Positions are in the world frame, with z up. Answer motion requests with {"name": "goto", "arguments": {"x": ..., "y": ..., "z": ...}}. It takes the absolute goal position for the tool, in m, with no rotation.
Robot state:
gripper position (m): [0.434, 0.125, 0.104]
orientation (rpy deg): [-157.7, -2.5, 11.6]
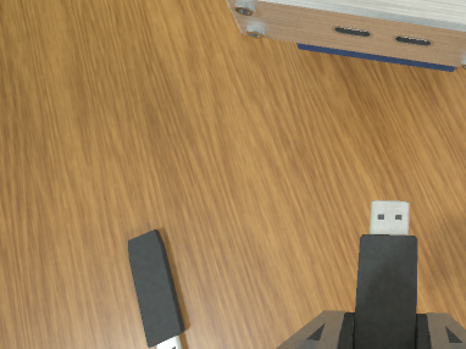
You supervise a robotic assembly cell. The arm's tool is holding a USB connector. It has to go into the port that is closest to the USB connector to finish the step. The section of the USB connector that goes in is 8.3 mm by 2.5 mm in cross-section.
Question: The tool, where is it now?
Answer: [0.434, 0.125, 0.104]
